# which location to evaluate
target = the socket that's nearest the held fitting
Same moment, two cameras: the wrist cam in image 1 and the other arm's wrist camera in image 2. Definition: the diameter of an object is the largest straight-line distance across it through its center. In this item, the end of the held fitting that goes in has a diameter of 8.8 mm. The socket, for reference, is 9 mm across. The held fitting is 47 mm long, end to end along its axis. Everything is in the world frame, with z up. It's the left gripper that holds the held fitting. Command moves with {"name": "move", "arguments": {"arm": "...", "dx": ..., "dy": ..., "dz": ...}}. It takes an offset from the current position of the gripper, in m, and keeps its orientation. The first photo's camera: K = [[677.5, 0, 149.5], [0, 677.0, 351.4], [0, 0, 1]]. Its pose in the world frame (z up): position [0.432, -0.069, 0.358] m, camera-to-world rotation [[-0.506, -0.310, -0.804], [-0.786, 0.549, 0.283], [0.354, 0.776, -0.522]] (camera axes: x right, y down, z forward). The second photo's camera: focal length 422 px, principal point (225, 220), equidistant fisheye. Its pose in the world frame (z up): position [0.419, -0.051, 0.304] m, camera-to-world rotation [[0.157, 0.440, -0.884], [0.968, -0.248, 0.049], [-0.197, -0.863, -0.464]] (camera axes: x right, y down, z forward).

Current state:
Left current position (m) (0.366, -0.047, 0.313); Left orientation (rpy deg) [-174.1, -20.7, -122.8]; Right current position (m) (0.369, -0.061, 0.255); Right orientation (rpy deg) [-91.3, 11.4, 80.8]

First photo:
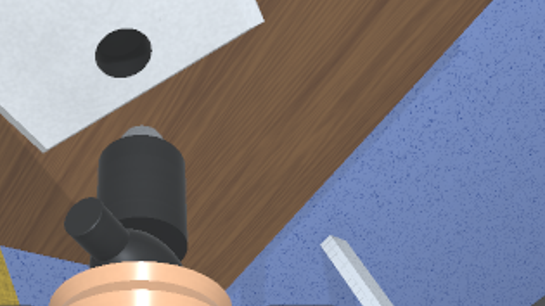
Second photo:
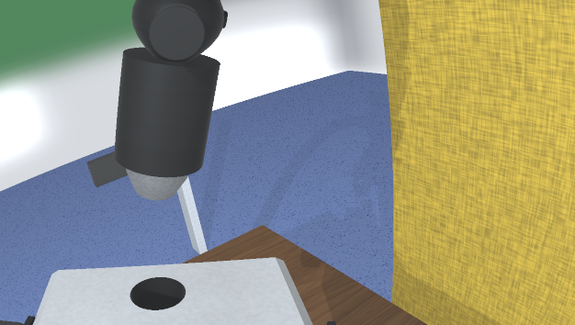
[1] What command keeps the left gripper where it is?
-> {"name": "move", "arguments": {"arm": "left", "dx": 0.000, "dy": 0.000, "dz": 0.000}}
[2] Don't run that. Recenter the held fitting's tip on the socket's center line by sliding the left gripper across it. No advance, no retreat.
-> {"name": "move", "arguments": {"arm": "left", "dx": 0.001, "dy": -0.001, "dz": 0.000}}
